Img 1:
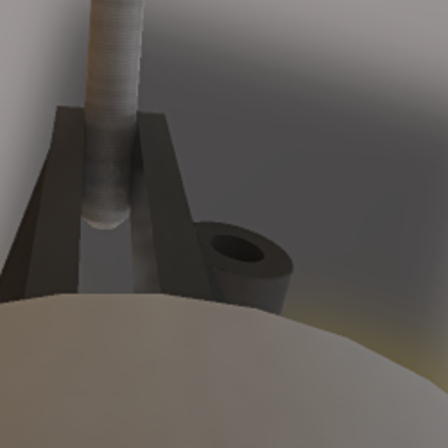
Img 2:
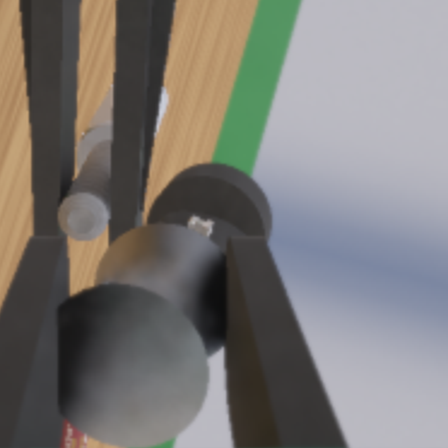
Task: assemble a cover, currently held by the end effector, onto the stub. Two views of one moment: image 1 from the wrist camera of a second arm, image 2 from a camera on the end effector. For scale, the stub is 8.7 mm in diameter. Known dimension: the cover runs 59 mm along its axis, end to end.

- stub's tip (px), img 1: (103, 223)
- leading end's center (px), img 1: (236, 248)
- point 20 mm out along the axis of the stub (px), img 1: (96, 332)
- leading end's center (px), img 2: (214, 218)
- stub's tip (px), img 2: (81, 220)
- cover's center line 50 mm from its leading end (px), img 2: (140, 337)
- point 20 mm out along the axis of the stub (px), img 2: (63, 259)
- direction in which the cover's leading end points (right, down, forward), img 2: [0.22, -0.21, 0.95]
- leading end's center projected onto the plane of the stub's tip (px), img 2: (214, 215)
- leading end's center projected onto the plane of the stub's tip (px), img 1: (237, 238)
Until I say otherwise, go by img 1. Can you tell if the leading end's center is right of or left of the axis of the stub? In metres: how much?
right, 0.0226 m
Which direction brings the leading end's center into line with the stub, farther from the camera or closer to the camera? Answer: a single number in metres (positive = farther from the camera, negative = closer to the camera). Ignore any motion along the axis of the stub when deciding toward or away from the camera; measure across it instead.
0.0002
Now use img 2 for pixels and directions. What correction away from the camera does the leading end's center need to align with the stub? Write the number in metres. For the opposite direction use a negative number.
0.0071
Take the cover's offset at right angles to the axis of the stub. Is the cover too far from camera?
No
